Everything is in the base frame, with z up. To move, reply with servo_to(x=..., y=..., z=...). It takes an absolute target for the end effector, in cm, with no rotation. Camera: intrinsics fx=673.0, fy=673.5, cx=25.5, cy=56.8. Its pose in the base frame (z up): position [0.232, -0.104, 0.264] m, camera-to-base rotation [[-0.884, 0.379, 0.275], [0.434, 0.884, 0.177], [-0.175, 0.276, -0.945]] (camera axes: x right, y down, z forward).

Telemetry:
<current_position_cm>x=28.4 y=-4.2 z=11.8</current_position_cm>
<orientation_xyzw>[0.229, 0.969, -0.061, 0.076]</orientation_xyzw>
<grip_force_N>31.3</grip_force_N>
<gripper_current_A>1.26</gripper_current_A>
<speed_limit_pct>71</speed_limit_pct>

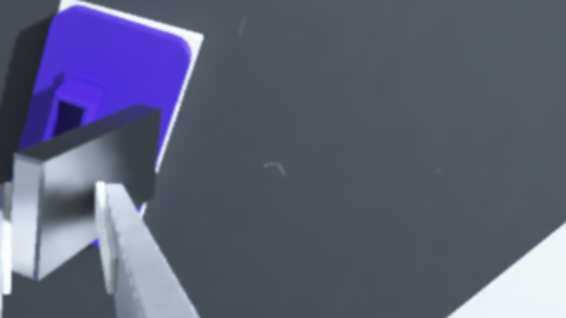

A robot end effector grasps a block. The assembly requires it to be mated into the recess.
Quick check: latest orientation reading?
[0.229, 0.969, -0.061, 0.076]

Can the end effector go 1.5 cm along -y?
servo_to(x=28.4, y=-5.7, z=11.8)

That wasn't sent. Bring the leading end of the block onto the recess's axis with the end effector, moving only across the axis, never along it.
servo_to(x=32.3, y=-4.4, z=11.3)
